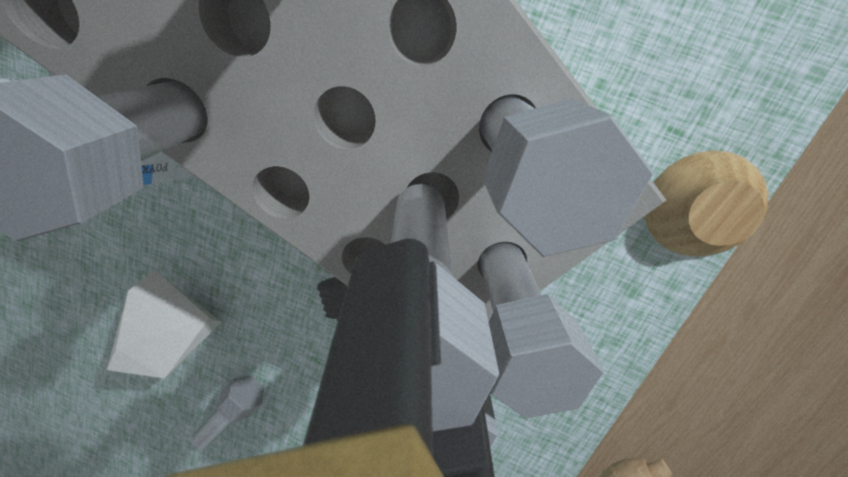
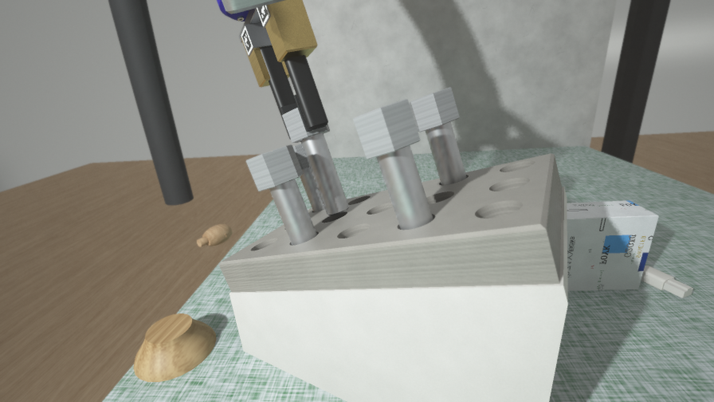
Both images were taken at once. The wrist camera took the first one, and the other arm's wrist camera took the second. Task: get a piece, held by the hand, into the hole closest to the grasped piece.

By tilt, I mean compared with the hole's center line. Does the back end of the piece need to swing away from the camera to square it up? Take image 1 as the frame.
No

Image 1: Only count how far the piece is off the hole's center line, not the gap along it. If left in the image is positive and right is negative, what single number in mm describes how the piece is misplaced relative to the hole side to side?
+4.4 mm

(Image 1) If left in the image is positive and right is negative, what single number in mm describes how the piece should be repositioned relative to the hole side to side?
-4.4 mm

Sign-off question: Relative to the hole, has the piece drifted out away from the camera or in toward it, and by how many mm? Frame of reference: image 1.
Out away from the camera, 1.5 mm

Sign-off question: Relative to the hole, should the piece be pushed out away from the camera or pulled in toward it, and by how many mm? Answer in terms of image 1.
In toward the camera, 1.5 mm
